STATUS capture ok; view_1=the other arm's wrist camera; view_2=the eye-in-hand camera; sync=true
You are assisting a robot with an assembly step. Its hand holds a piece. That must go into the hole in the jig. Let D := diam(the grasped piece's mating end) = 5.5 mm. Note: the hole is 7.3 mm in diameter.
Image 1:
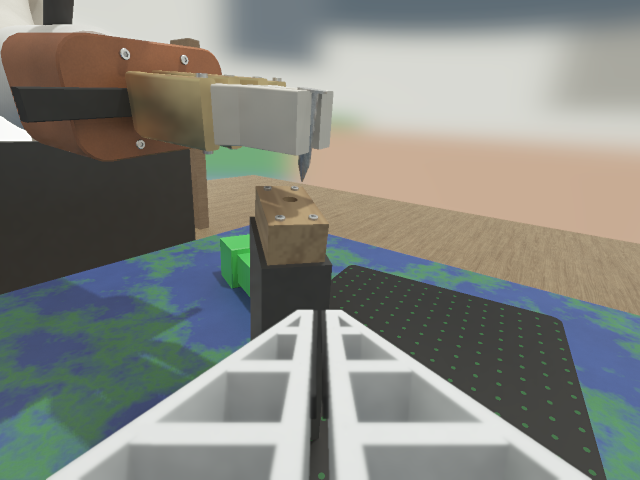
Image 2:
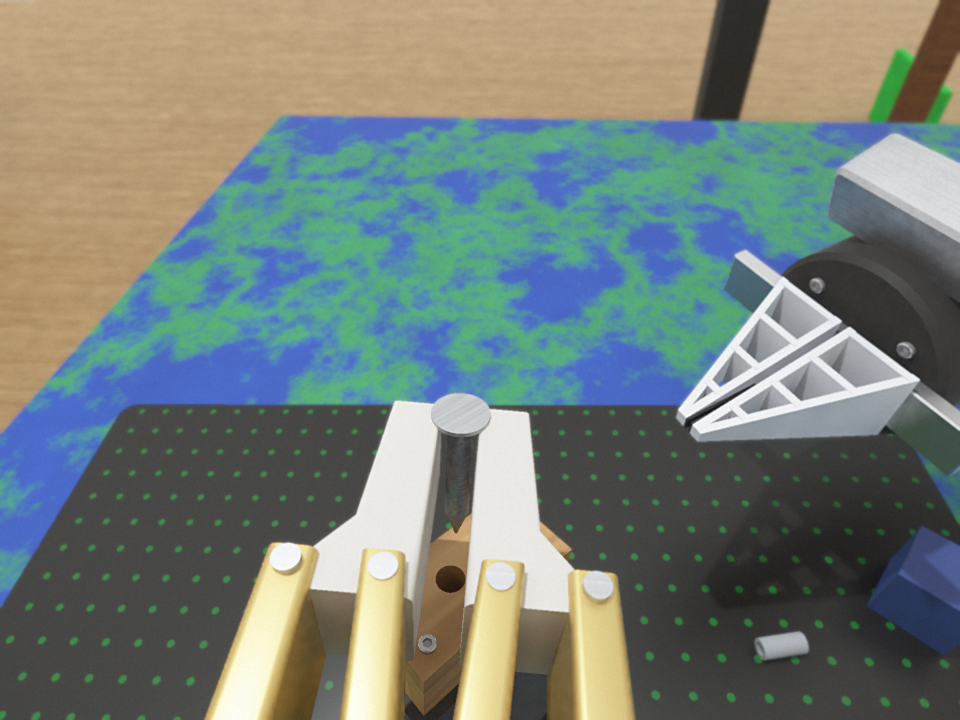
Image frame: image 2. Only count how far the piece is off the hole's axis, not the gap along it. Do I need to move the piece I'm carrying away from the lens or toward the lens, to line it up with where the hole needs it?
I need to move it toward the lens.

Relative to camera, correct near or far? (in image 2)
Near

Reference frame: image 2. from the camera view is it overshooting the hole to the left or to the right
to the right

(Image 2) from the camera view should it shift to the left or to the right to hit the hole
to the left

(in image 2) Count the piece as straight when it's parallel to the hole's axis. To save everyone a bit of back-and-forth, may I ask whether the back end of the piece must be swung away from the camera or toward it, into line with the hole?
Toward

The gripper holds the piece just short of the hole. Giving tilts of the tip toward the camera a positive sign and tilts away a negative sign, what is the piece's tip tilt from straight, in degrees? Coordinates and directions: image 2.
+2°
